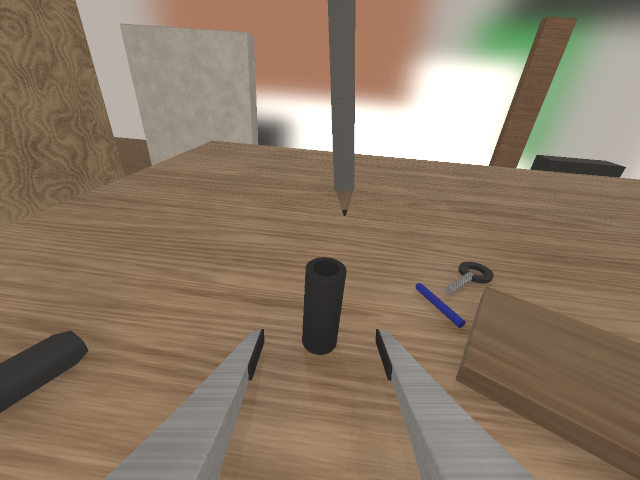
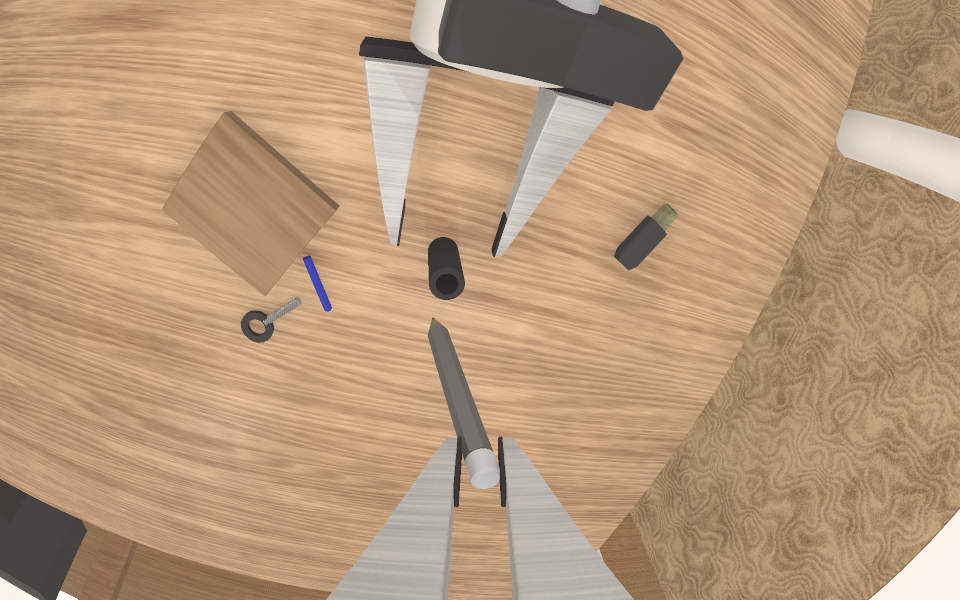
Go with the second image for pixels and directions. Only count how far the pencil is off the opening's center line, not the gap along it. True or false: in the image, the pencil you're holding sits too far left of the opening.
True
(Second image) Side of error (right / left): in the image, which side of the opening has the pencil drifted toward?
Left
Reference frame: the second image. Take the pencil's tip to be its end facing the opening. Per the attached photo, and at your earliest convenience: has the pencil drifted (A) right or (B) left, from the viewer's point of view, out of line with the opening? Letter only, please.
B
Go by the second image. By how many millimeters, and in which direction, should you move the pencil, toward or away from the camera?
6.8 mm toward the camera
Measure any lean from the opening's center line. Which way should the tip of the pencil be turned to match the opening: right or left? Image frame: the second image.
Right
